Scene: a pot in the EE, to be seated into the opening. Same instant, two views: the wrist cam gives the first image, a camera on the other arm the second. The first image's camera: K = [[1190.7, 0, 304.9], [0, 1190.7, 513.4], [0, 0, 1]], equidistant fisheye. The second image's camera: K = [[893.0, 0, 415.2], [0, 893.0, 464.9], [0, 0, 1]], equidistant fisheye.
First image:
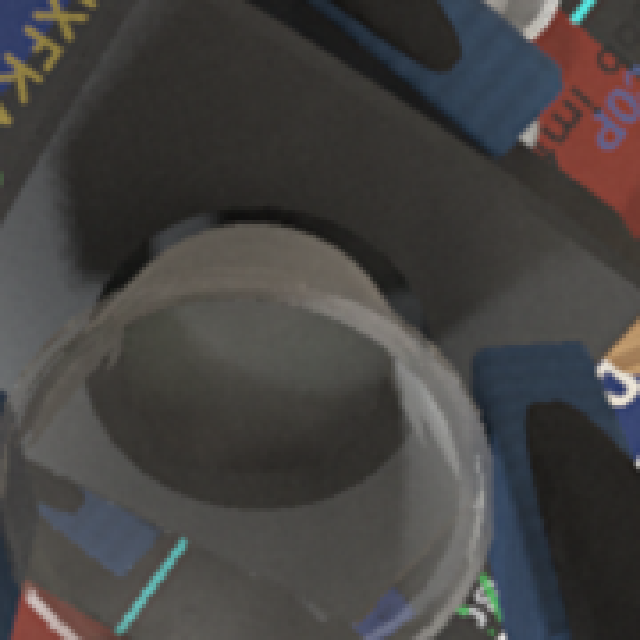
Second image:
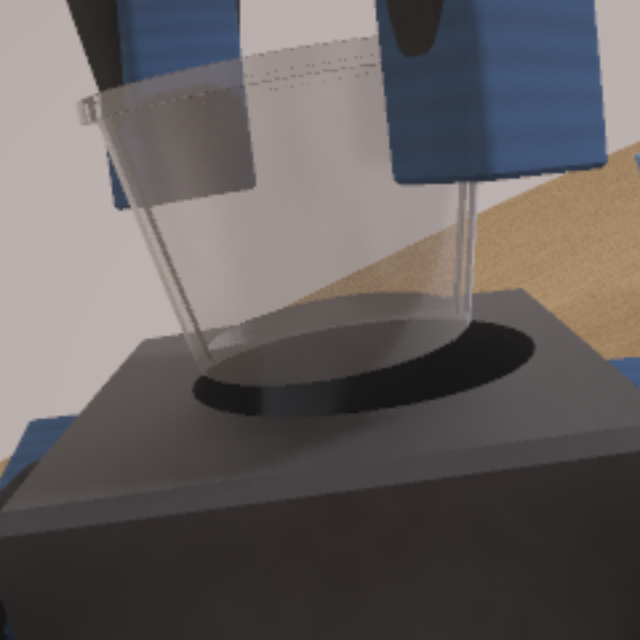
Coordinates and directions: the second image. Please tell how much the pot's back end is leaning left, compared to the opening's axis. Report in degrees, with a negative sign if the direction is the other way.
1.9
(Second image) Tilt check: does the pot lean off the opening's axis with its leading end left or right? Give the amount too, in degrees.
right, 1.9°
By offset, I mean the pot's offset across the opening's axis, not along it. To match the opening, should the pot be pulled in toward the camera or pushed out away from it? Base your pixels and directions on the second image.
Pushed out
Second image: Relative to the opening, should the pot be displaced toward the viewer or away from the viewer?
Away from the viewer
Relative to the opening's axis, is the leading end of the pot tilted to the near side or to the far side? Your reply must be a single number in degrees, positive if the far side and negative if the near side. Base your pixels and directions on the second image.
2.6
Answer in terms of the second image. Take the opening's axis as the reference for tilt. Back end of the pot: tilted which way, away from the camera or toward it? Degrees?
Toward the camera, 2.6°
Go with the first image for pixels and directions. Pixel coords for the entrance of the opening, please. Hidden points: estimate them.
(257, 369)
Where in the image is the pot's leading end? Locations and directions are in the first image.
(253, 357)
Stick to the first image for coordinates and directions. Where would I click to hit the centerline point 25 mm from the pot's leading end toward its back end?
(240, 504)
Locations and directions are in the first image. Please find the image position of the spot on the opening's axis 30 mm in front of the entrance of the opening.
(251, 566)
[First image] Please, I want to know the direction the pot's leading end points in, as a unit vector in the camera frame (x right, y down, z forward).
[0.00, -0.56, 0.83]
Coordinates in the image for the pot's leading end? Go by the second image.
(332, 336)
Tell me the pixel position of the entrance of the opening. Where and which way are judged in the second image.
(362, 359)
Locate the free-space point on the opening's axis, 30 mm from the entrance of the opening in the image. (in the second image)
(324, 56)
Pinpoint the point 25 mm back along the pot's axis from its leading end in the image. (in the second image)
(289, 77)
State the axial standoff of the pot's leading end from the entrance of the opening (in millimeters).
3.2 mm
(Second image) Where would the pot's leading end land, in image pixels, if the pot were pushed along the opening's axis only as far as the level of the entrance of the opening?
(337, 368)
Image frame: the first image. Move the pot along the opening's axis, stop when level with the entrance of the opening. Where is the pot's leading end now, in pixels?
(254, 340)
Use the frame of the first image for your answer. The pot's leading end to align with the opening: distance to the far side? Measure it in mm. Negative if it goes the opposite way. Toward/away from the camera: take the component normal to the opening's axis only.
3.2
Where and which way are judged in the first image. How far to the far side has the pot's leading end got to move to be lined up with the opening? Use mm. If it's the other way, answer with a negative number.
3.2
